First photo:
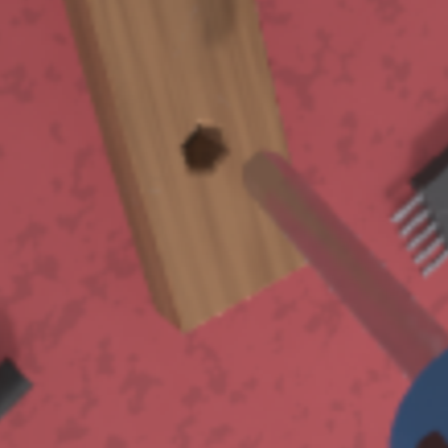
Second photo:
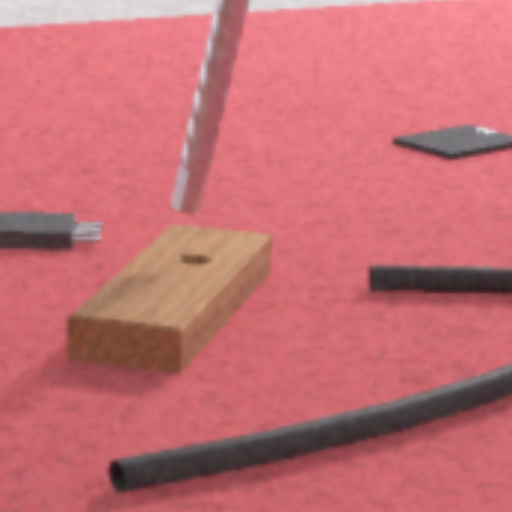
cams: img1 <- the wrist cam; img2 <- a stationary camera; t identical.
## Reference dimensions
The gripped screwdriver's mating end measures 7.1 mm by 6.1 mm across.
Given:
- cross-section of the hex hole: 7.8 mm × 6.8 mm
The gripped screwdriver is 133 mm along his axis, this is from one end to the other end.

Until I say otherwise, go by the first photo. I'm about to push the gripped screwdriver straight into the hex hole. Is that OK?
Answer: No. Tilt the gripped screwdriver's tail end 9° toward the top of the picture and 6° further from the camera, pivoting on its tip. Twist it 6° anticlockwise, as seen from its tail end. Move the gripped screwdriver 1.6 mm toward the bottom of the picture and 2.4 mm nearer to the camera. Then slide it straight in.
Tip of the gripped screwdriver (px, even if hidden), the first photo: [261, 169]
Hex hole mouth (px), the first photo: [205, 148]
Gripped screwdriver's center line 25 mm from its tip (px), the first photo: [331, 248]
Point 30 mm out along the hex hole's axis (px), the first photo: [318, 219]
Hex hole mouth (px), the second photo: [193, 259]
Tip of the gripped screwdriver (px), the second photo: [185, 209]
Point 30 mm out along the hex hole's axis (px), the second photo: [198, 129]
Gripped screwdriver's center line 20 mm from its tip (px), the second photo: [204, 125]
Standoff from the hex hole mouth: 11.1 mm
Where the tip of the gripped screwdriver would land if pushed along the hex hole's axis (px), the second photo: [183, 257]
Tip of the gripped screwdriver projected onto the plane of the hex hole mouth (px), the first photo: [222, 145]
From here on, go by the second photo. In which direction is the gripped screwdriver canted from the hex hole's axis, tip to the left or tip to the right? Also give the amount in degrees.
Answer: 11° left
